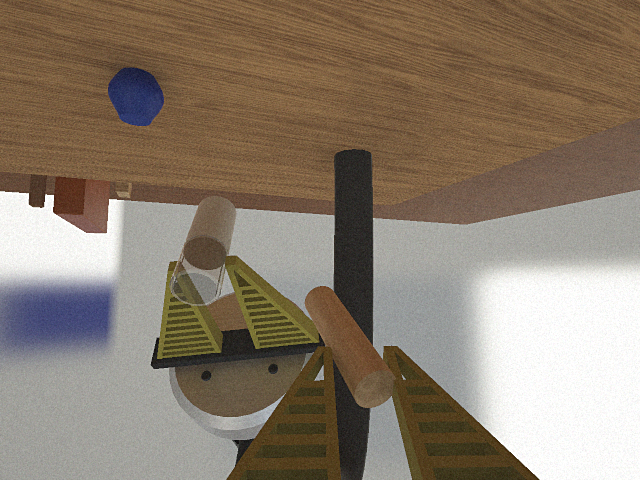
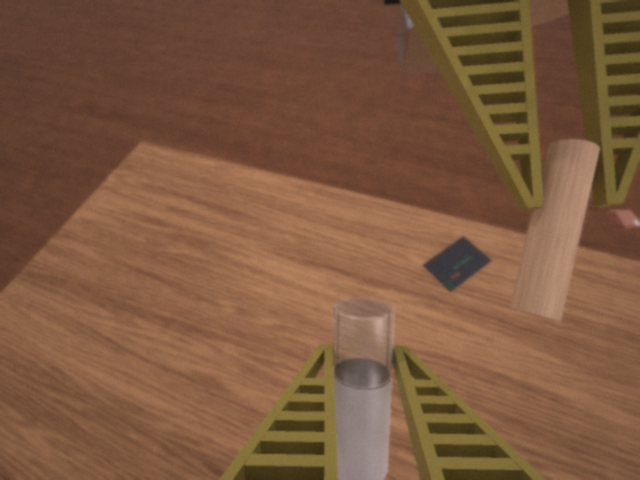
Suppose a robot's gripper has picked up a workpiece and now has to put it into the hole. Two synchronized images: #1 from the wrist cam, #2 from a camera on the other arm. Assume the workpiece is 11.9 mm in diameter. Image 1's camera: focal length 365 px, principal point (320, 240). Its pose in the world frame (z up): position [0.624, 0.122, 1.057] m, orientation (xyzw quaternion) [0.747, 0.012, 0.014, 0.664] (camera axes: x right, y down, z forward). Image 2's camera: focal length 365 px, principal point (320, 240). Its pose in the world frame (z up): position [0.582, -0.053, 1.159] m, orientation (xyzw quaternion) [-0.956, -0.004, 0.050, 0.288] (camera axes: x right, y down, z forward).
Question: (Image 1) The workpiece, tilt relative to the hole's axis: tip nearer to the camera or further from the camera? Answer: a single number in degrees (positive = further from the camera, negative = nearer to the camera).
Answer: 16
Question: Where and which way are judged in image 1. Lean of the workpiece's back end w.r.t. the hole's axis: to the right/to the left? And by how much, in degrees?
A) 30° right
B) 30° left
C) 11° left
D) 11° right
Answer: D
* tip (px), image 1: (320, 300)
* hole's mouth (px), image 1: (195, 289)
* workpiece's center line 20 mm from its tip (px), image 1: (339, 331)
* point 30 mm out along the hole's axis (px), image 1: (174, 361)
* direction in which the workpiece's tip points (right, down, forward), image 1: [-0.31, -0.35, 0.89]
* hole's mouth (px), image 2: (363, 307)
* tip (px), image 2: (534, 314)
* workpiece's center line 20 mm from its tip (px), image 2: (551, 241)
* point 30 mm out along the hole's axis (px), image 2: (367, 204)
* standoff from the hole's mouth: 2.2 mm
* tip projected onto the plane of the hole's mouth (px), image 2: (533, 322)
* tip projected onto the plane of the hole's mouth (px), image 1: (319, 296)
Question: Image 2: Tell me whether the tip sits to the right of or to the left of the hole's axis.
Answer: right
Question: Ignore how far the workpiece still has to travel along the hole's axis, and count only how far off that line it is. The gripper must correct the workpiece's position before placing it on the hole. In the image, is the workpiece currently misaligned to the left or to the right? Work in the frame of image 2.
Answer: To the right
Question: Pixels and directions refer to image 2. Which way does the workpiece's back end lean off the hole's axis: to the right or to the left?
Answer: right
